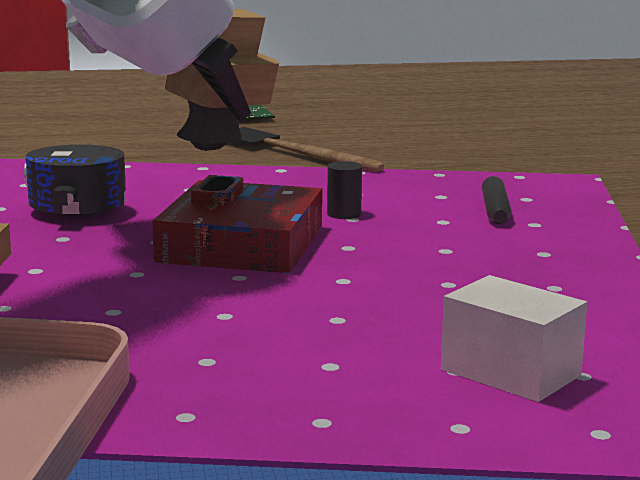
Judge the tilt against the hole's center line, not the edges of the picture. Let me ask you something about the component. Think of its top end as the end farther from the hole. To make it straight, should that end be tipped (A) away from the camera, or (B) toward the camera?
A

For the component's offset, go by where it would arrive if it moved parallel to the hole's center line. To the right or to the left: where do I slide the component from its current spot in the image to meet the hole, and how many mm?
To the right, 5.3 mm

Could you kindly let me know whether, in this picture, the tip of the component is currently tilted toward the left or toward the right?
The tip is tilted toward the left.

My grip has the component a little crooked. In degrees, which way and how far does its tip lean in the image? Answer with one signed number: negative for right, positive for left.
12°

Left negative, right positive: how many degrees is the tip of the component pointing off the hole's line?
-12°

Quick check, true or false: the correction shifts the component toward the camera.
True

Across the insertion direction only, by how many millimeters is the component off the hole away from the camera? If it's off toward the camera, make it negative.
+10.1 mm

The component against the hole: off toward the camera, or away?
away
